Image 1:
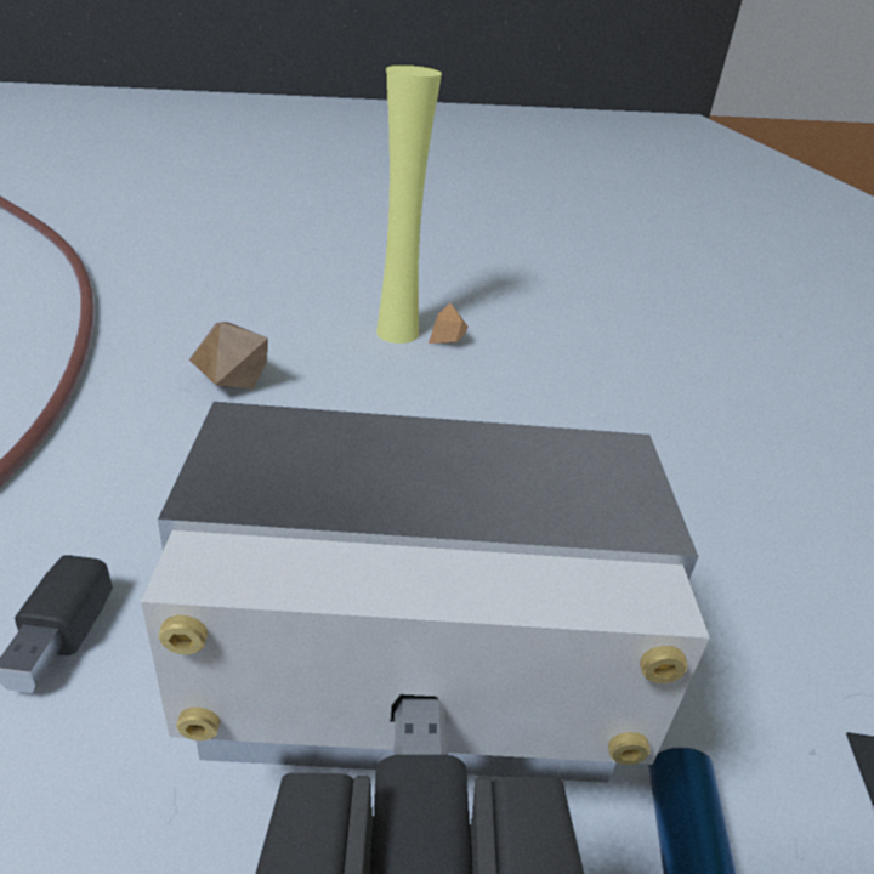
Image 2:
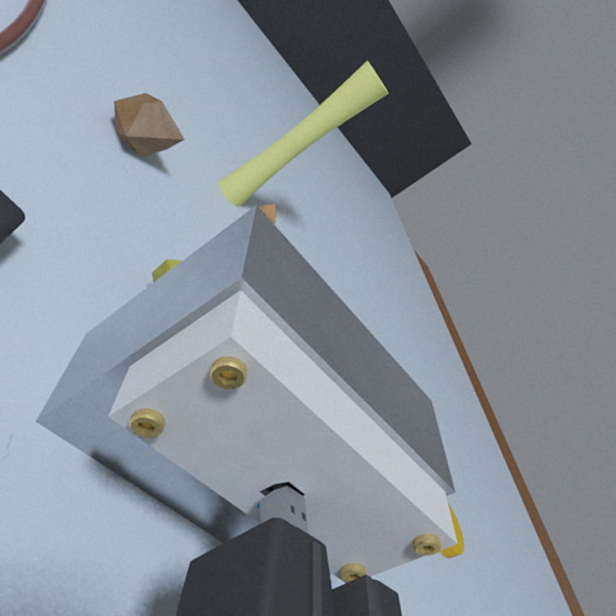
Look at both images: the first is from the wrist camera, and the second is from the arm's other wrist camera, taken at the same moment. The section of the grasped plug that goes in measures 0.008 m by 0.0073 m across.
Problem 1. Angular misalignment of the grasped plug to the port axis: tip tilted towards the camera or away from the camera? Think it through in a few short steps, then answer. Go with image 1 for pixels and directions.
Tip at (420, 714)
20 mm back along its center line: (421, 835)
If it were straight, that would be at (416, 844)
The difference has a component of 8.7 px towards the camera
At about 3.72 px/mm, that's 8.7 / 3.72 = 2.3 mm
Its rear end leans asin(2.3 / 20) = 7° that way, so its tip points away from the camera
=> away
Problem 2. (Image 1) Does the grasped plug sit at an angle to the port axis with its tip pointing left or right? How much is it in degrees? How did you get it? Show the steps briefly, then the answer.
Tip at (420, 714)
20 mm back along its center line: (421, 835)
If it were straight, that would be at (416, 844)
The difference has a component of 3.9 px right
At about 7.39 px/mm, that's 3.9 / 7.39 = 0.5 mm
Its rear end leans asin(0.5 / 20) = 1° that way, so its tip points left
=> left, 1°
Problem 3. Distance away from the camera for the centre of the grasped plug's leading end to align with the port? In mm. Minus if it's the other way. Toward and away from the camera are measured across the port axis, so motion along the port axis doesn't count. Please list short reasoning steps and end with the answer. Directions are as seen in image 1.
Image 1: tip at (420, 714), port at (416, 709)
Image 2: tip at (283, 498), port at (283, 494)
Let g be the gap along the axis, d the offset away from image 1's camera, and s the offset to the right in image 1
s ≈ 0.6 mm
In image 1 it looks 0.8 mm out along the axis: 0.82 g + 0.57 d = 0.8
In image 2 it looks 0.1 mm across the axis (right is positive): -0.72 d + 0.7 s = 0.1
Solving: g = 0.7 mm, d = 0.4 mm
=> -0.4
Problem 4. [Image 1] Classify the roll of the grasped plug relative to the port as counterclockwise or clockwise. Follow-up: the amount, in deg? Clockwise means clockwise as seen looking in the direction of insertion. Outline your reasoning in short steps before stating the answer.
Across its tip, its midline runs from (395, 715) to (445, 714)
Matched to the port, that would run from (395, 713) to (445, 715)
So it's rolled about 4° counterclockwise
=> counterclockwise, 4°
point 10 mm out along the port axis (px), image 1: (414, 769)
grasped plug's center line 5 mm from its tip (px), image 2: (285, 518)
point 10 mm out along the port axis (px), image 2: (281, 536)
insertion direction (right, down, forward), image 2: [0.01, -0.58, 0.82]
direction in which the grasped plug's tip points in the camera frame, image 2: [-0.10, -0.53, 0.84]
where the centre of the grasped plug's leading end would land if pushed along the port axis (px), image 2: (284, 496)
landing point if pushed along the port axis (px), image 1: (420, 711)
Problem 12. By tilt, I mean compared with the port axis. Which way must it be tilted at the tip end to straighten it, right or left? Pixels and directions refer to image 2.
right
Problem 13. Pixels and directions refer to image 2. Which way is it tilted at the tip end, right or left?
left
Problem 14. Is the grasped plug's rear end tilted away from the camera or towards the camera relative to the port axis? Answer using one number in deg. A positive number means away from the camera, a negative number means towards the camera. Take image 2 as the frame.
-4
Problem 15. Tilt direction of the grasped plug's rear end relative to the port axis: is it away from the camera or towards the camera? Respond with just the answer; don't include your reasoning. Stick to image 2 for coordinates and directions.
towards
